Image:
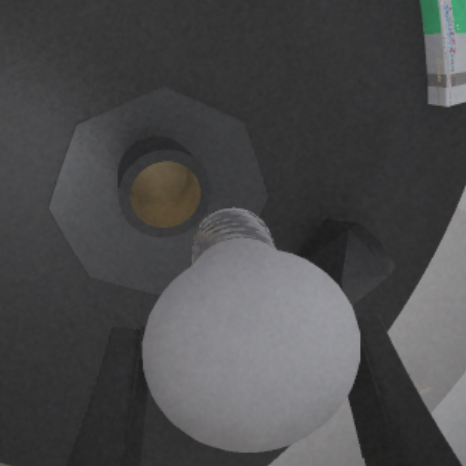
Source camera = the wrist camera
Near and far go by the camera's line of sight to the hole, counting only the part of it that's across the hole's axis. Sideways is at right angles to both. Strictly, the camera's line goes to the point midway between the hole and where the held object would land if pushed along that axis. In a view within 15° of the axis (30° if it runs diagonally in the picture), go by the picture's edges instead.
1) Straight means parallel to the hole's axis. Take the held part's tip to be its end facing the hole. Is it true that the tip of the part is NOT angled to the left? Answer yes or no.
yes
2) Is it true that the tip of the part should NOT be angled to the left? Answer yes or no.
no
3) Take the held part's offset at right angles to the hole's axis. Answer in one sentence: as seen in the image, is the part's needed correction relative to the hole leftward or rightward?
Its needed correction is leftward.
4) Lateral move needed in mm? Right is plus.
-12 mm
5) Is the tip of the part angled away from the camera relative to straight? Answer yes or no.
yes
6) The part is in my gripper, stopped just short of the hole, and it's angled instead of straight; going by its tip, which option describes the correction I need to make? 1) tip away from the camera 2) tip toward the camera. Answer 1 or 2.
2
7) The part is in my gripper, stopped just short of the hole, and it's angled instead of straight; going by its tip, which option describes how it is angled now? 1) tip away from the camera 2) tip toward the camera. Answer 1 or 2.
1
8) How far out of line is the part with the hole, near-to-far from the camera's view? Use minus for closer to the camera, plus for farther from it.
+16 mm
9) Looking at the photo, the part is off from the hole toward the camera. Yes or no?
No
